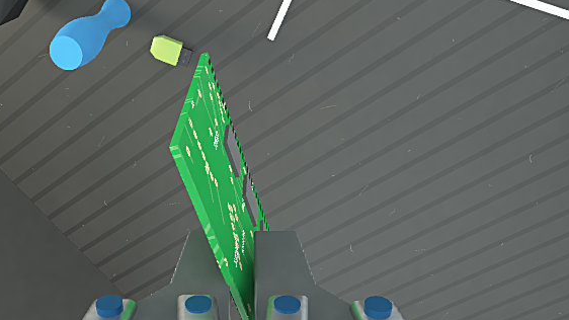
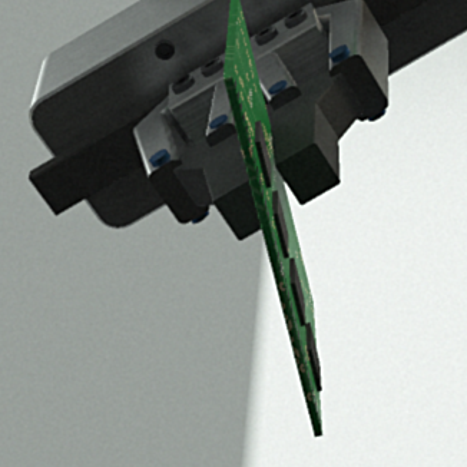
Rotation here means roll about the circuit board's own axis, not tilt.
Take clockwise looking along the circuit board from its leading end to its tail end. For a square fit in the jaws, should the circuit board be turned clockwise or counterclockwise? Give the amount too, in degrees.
Counterclockwise, 18°

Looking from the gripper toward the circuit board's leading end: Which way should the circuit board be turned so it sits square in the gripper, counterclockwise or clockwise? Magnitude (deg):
Clockwise, 18°

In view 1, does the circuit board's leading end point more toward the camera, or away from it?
Away
